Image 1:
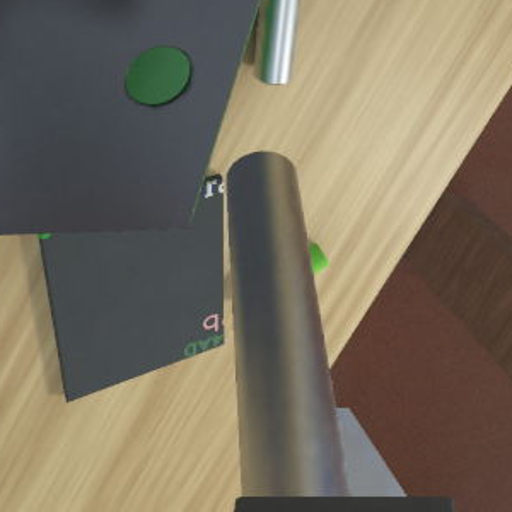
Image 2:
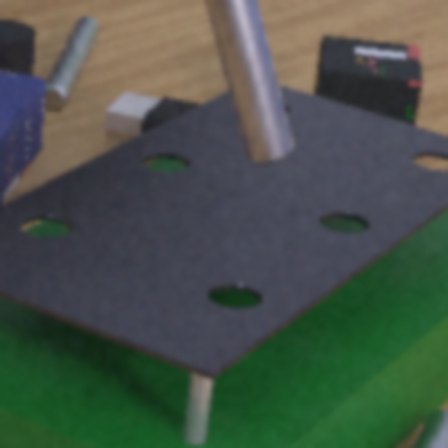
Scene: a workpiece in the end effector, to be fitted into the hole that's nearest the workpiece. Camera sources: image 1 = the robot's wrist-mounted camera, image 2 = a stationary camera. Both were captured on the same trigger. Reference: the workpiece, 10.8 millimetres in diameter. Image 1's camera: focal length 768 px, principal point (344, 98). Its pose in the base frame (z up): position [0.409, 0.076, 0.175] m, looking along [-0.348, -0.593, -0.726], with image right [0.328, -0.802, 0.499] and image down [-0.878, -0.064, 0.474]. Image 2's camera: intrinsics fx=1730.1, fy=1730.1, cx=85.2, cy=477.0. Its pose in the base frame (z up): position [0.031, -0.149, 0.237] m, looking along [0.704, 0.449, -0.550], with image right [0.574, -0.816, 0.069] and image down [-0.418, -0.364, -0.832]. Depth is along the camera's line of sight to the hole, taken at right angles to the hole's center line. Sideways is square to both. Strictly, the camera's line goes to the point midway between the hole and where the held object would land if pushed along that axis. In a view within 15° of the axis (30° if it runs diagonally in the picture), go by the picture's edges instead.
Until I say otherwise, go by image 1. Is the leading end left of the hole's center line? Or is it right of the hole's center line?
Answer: Right
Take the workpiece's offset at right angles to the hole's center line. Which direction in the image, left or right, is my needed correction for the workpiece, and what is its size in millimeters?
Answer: Left, 4 mm
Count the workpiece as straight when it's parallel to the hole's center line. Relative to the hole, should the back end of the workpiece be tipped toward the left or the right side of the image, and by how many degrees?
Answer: Toward the right side, 20 degrees
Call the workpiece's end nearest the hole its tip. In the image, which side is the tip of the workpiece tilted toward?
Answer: Right
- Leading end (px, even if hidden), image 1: (261, 173)
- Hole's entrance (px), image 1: (160, 78)
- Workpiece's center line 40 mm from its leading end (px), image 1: (286, 407)
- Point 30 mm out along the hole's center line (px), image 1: (223, 166)
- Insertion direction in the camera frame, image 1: [-0.50, -0.47, 0.73]
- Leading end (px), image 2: (271, 156)
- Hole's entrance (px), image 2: (234, 295)
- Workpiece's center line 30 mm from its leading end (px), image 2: (238, 27)
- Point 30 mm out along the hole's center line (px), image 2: (250, 175)
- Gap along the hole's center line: 35 mm
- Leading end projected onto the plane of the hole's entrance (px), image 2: (252, 297)
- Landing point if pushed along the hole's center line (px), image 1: (181, 70)
